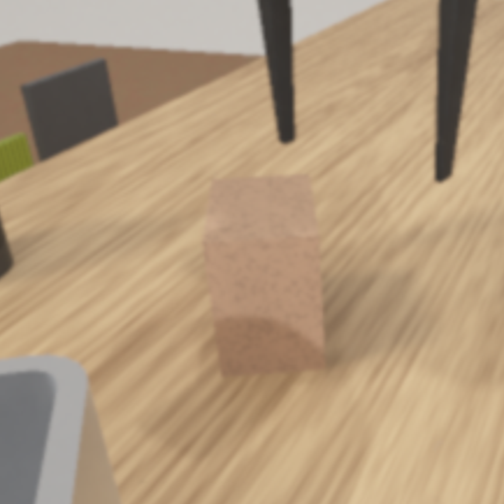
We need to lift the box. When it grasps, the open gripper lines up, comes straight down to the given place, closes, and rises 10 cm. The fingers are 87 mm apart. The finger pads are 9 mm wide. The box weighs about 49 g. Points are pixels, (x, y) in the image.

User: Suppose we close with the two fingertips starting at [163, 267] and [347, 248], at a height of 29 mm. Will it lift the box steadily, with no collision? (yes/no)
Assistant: yes
